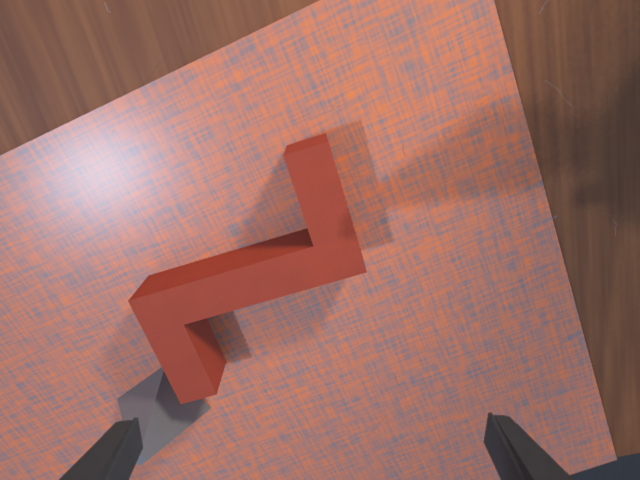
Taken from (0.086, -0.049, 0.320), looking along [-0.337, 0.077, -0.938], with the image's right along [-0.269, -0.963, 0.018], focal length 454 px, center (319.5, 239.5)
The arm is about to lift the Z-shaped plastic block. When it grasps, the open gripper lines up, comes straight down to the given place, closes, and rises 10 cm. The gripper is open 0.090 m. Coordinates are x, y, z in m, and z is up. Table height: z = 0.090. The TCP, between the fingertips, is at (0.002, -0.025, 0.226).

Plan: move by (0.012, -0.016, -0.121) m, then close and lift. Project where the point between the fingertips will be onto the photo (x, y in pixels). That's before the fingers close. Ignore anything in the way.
(336, 225)

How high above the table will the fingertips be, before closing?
0.015 m

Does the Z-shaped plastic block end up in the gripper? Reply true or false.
true

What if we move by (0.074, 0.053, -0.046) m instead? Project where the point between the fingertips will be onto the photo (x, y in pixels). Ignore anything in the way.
(82, 178)

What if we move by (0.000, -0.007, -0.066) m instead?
(330, 303)
